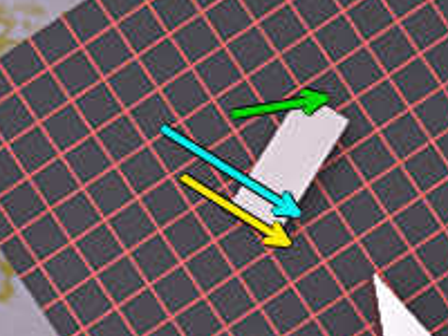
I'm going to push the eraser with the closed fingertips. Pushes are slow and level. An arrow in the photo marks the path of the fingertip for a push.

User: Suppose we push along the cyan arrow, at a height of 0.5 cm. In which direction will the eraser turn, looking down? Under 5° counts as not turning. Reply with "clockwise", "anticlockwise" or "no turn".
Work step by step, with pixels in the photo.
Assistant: The push goes from [164, 129] to [296, 212].
In the photo, it goes mostly right.
The center of mass is at [288, 166].
The push's line passes below the center of mass.
Pushing right, below the center of mass, turns it counterclockwise.
Answer: anticlockwise
